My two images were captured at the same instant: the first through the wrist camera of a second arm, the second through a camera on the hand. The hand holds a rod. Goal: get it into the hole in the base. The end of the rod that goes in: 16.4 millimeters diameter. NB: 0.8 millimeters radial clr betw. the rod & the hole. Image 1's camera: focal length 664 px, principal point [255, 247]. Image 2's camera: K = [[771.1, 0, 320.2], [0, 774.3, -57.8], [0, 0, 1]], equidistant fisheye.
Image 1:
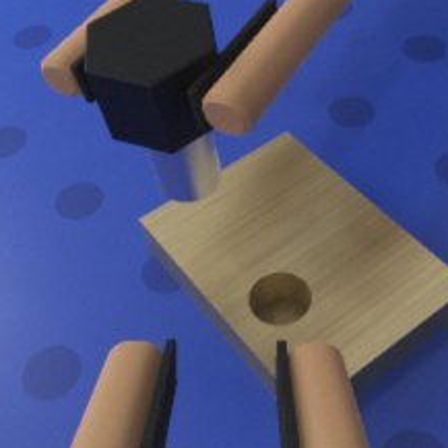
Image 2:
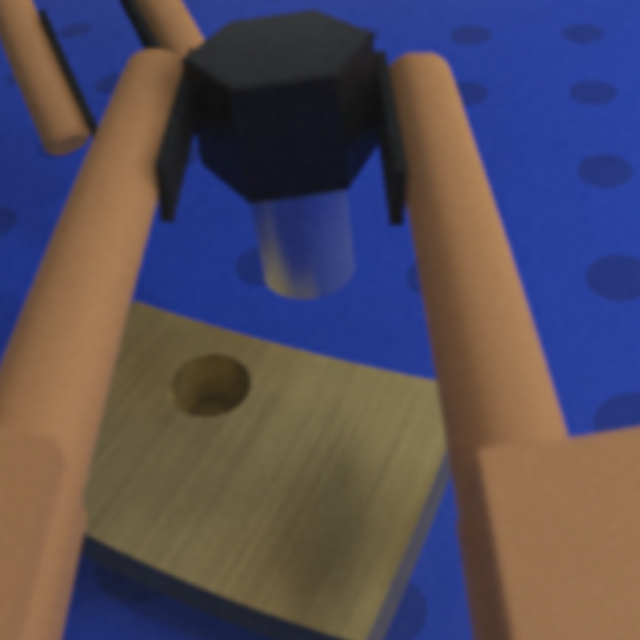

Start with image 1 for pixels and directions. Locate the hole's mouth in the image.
[279, 298]
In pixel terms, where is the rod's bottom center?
[190, 177]
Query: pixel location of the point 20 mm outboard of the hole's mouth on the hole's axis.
[275, 257]
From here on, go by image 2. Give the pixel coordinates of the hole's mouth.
[209, 384]
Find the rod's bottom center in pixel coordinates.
[309, 268]
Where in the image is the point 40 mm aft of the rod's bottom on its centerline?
[280, 71]
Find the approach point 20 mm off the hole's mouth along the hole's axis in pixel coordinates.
[190, 324]
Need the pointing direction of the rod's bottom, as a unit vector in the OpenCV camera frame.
[0.10, 0.95, 0.28]
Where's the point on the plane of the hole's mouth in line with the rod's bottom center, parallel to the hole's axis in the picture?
[328, 389]
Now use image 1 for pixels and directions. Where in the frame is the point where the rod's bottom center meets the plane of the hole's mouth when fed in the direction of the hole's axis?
[209, 259]
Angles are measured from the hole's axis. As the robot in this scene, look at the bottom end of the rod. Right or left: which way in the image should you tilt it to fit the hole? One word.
left
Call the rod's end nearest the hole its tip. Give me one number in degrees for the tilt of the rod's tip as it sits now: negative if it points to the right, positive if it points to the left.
-2°
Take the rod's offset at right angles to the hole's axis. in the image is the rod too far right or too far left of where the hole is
too far left
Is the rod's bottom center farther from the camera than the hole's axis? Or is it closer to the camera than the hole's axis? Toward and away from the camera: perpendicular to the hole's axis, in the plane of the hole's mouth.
farther
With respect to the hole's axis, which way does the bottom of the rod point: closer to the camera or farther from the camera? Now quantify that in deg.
farther, 2°
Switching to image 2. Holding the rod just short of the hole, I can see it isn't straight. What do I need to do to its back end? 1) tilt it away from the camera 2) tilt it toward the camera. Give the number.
2
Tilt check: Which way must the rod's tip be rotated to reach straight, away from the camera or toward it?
The tip must be rotated 3° away from the camera.
